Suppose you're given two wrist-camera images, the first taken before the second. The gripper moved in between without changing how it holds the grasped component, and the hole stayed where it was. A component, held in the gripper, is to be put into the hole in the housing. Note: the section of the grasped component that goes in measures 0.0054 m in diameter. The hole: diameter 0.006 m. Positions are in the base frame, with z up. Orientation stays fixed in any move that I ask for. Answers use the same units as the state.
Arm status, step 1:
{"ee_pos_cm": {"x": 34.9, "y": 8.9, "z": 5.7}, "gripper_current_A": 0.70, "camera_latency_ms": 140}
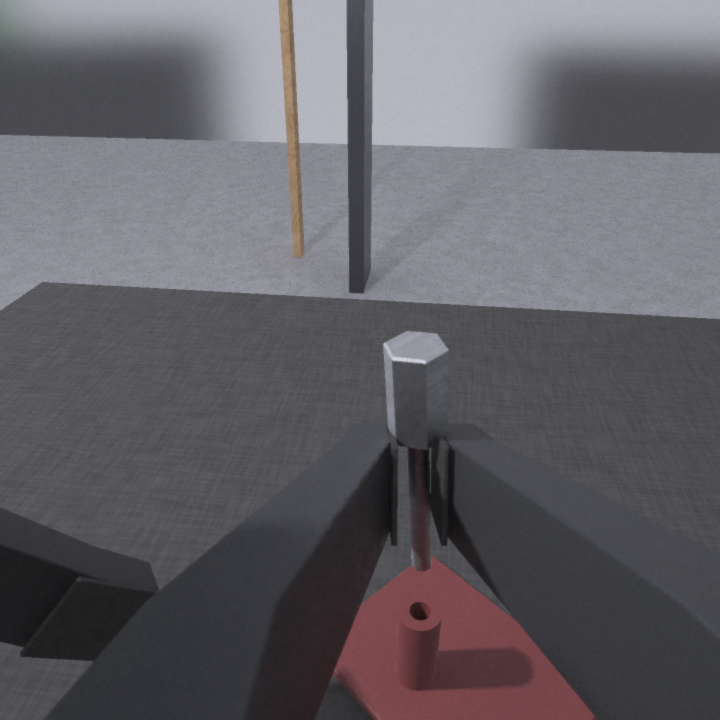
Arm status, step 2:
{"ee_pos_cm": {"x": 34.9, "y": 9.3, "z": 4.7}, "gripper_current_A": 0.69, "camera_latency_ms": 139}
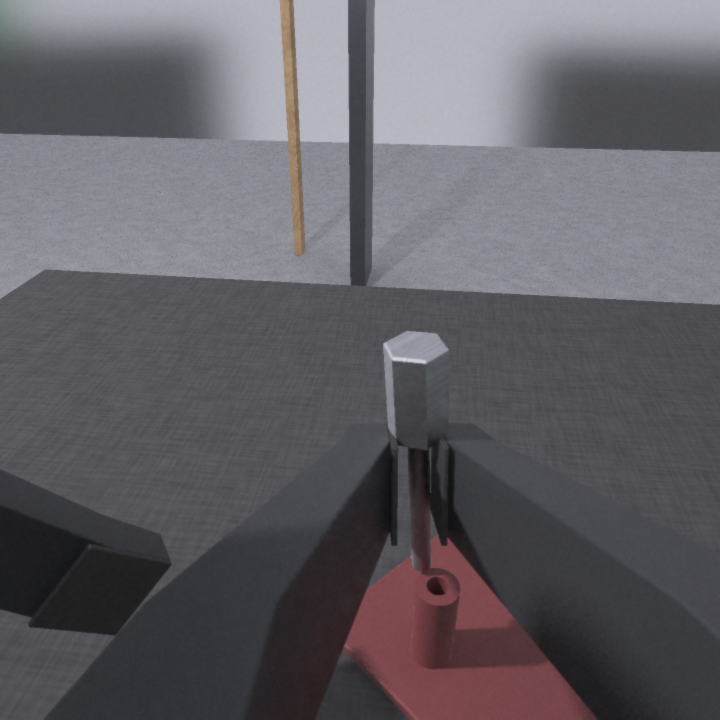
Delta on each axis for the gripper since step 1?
{"x": 0.0, "y": 0.4, "z": -1.0}
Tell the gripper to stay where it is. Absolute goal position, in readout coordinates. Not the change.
{"x": 34.9, "y": 9.3, "z": 4.7}
